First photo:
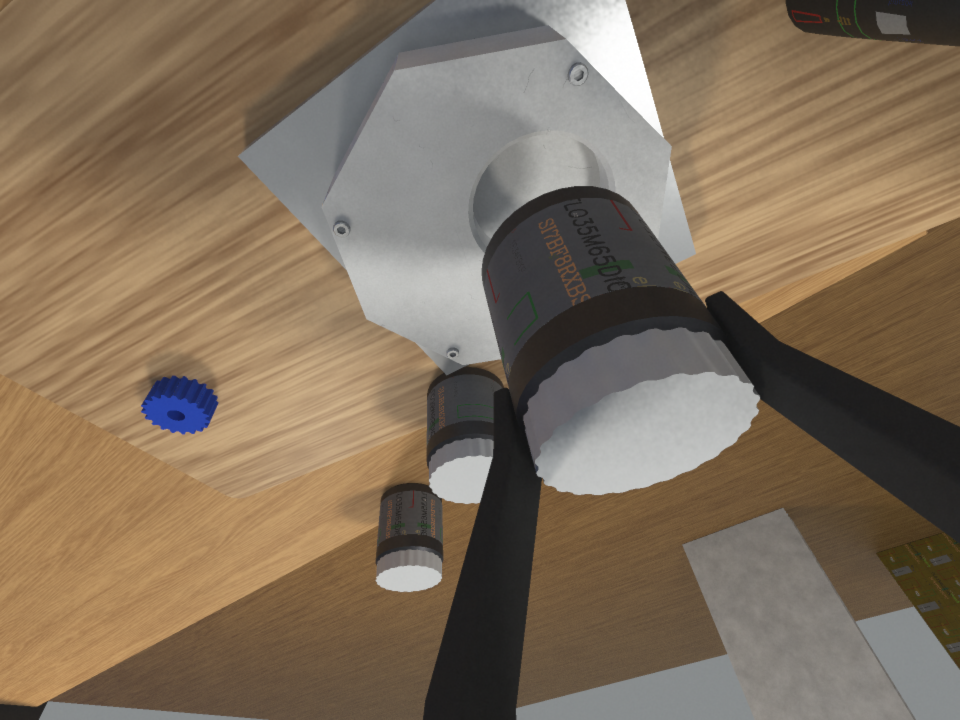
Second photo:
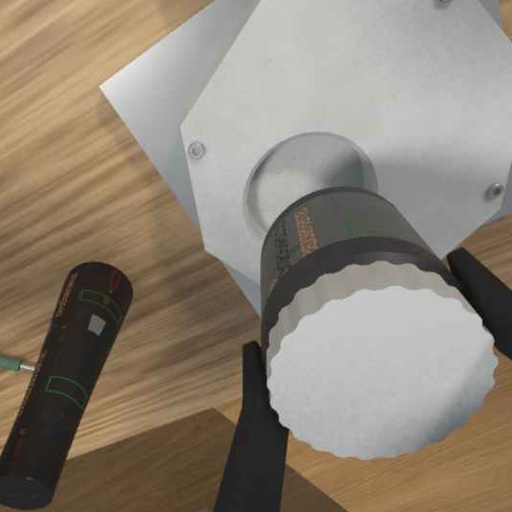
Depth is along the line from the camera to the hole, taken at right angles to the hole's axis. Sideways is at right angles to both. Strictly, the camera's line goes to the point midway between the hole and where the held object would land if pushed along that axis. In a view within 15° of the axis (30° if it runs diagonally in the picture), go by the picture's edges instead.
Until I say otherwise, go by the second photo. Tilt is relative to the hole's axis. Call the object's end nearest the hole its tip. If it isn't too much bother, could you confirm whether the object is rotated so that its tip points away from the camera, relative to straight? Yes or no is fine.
Yes

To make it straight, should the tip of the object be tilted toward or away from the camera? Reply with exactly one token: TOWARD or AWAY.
TOWARD

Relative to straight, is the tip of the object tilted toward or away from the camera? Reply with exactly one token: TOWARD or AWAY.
AWAY

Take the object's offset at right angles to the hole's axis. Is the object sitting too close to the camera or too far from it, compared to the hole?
Too far

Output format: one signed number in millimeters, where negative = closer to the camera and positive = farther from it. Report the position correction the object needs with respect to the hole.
-4

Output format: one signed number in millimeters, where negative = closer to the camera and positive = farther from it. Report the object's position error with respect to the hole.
4
